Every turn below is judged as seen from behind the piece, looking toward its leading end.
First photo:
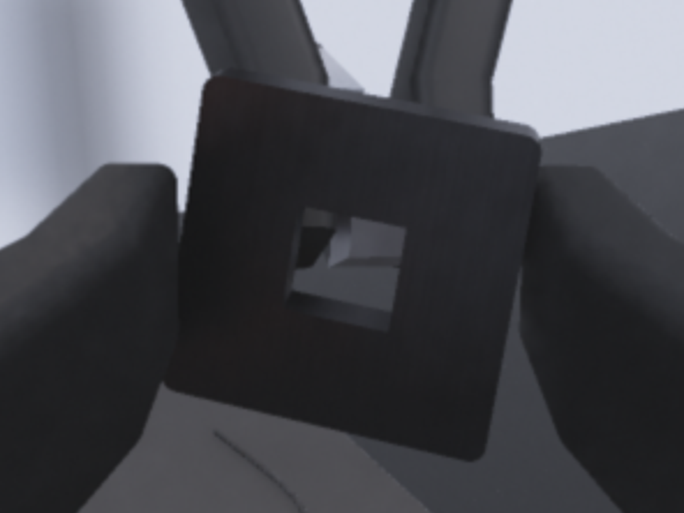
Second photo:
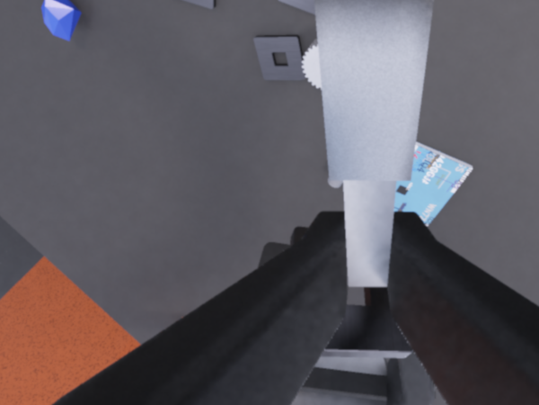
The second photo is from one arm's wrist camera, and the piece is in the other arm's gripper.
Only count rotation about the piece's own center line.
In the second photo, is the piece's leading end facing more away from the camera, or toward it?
Toward
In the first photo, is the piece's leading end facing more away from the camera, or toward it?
Away
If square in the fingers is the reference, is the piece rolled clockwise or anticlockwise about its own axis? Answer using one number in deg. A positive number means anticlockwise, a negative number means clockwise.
-9
